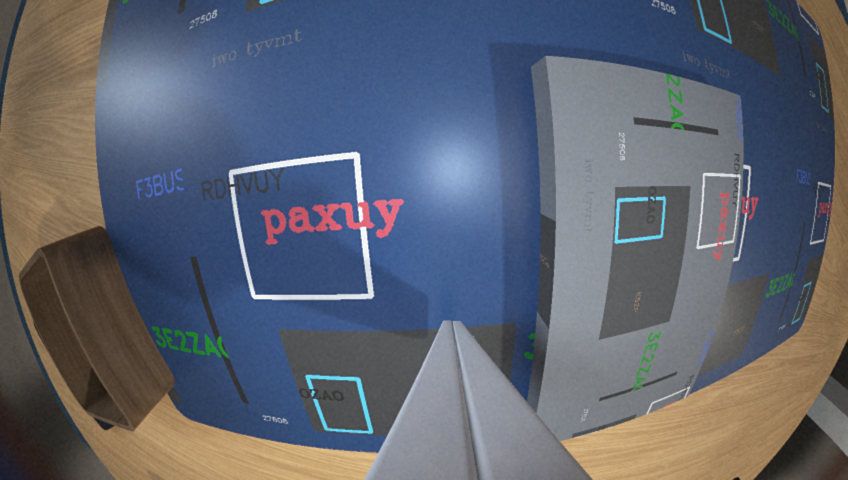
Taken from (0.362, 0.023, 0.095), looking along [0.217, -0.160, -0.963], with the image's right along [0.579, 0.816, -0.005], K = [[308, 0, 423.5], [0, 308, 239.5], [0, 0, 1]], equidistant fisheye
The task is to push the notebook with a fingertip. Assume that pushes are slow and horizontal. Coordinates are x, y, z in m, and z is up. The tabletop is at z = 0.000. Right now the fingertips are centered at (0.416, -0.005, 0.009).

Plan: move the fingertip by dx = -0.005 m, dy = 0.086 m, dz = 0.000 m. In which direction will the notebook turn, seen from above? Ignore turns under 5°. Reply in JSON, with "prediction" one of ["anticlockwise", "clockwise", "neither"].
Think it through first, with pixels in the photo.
The push goes from (449, 341) to (647, 189).
In the photo, it goes mostly right.
The center of mass is at (653, 279).
The push's line passes above the center of mass.
Pushing right, above the center of mass, turns it clockwise.
Answer: {"prediction": "clockwise"}
